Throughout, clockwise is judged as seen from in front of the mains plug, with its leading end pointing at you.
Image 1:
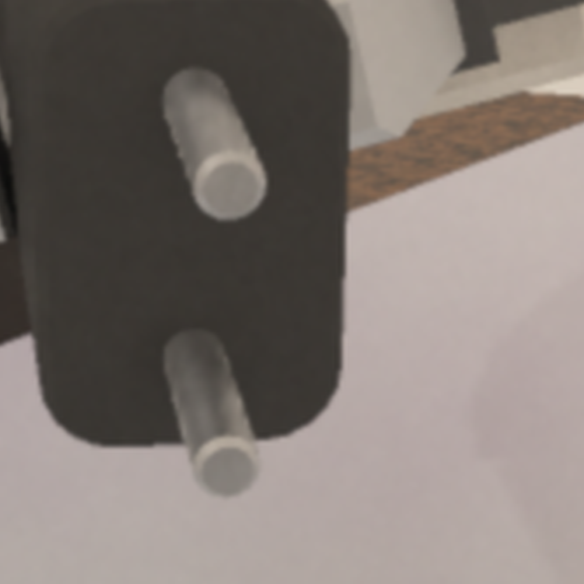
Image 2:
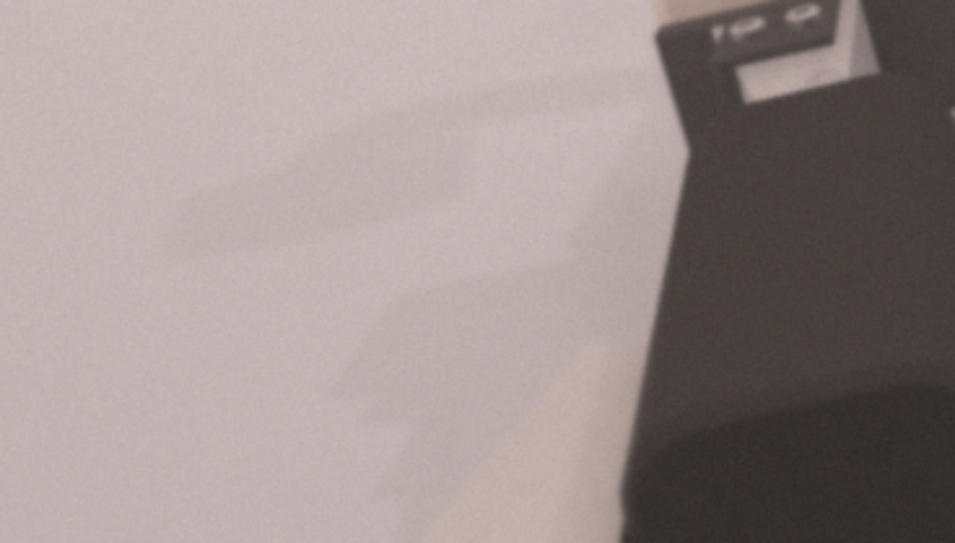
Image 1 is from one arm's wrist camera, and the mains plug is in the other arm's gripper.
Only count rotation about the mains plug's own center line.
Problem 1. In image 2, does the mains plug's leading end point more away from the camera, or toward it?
away
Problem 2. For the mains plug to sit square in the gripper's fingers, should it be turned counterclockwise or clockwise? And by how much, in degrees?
13.6 deg counterclockwise
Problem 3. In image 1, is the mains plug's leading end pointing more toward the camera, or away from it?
toward
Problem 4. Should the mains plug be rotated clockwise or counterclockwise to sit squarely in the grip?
counterclockwise
